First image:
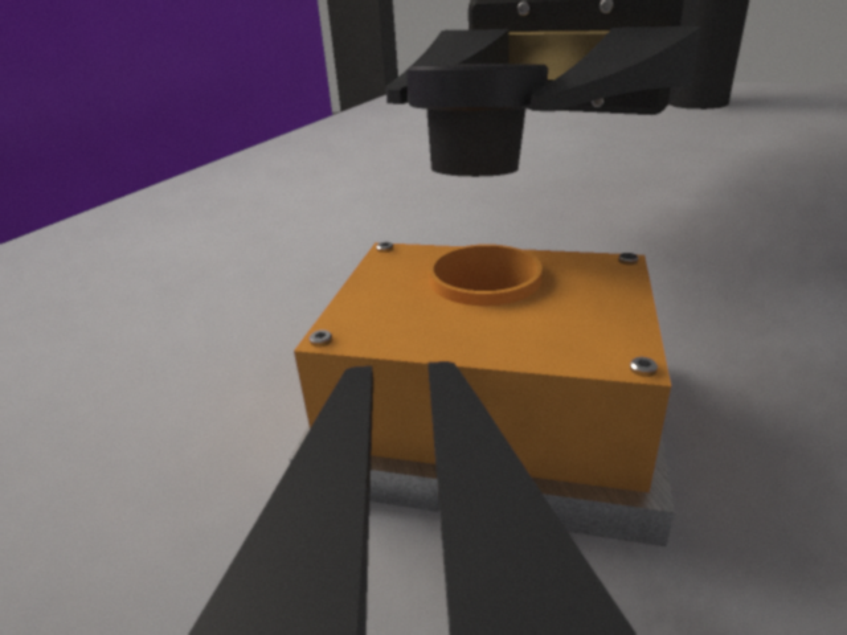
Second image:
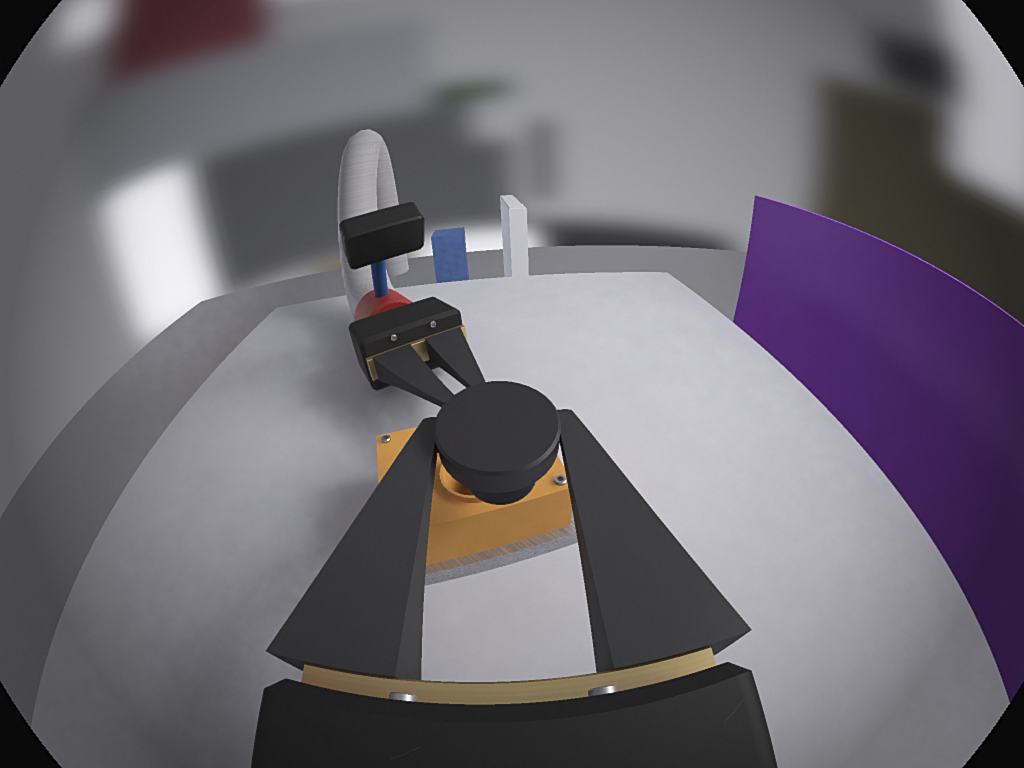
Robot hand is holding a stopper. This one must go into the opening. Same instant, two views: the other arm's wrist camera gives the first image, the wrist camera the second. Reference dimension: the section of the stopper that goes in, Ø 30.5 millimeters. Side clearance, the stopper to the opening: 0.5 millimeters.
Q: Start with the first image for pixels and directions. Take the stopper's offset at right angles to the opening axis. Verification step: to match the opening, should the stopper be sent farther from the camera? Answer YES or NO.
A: NO
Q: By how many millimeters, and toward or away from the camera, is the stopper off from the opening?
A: 27 mm away from the camera.
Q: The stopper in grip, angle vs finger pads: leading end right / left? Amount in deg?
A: 1 degree right
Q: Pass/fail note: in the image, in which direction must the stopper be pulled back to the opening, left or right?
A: Right
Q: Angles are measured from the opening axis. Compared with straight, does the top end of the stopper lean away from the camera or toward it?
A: away
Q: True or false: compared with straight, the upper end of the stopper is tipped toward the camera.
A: False
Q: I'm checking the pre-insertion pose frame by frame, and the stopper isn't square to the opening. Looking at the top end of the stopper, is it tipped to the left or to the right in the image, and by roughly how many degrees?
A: To the right, about 2°
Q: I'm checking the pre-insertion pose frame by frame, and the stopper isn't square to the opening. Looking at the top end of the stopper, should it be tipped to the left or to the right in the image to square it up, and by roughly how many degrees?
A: To the left, about 2°
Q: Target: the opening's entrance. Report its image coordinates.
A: [484, 266]
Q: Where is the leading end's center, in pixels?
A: [474, 168]
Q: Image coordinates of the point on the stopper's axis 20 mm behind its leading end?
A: [476, 103]
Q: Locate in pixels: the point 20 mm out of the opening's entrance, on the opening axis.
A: [484, 203]
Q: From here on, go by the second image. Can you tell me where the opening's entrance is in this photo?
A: [474, 470]
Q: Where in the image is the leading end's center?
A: [500, 474]
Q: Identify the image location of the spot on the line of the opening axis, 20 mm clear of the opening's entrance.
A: [469, 440]
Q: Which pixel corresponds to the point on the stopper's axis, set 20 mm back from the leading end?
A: [498, 442]
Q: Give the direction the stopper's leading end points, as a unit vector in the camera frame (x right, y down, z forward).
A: [0.02, 0.75, 0.66]
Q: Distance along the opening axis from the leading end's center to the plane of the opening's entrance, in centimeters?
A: 2.2 cm
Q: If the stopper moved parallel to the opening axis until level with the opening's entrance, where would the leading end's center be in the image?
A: [504, 507]
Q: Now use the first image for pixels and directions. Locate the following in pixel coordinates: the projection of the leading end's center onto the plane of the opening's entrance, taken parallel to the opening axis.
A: [475, 232]
